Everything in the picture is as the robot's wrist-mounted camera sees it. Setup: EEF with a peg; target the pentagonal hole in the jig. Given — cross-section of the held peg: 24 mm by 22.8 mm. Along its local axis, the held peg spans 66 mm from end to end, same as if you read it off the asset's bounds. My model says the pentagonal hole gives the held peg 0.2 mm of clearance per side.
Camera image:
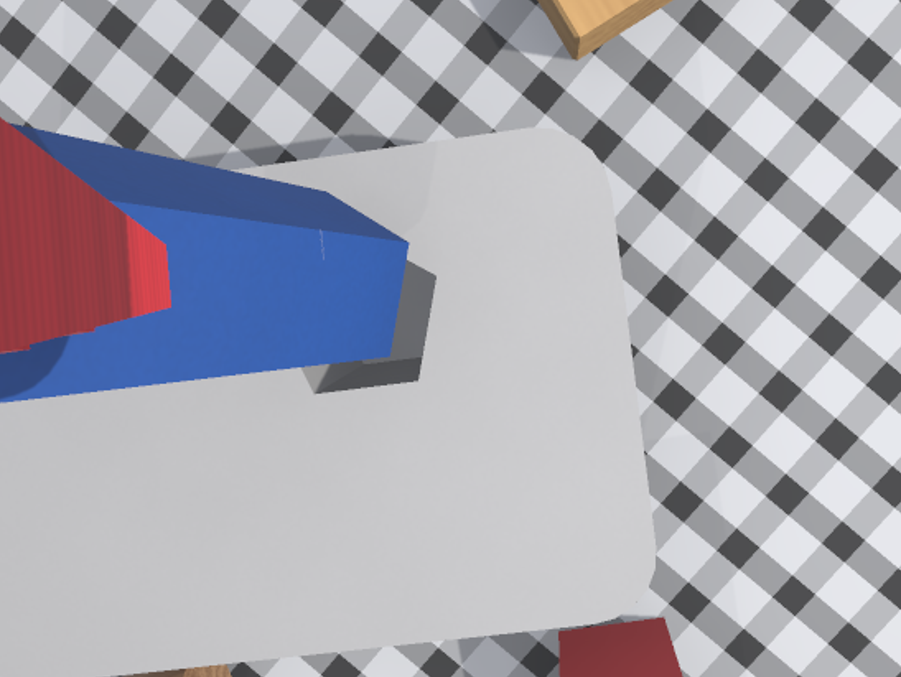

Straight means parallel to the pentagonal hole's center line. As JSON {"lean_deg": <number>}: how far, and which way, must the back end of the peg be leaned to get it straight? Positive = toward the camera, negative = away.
{"lean_deg": 20}
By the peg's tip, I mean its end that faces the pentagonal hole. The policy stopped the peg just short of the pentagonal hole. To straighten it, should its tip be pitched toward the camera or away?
Its tip should be pitched away from the camera.
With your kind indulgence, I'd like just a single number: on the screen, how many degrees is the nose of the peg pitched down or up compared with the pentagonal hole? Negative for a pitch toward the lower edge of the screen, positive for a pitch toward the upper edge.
-8°
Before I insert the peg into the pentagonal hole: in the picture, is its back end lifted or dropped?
Lifted
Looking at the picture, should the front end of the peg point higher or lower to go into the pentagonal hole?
higher
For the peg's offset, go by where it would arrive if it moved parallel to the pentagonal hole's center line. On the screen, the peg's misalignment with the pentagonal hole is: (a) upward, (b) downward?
(a) upward
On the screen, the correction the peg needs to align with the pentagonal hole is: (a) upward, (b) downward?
(b) downward
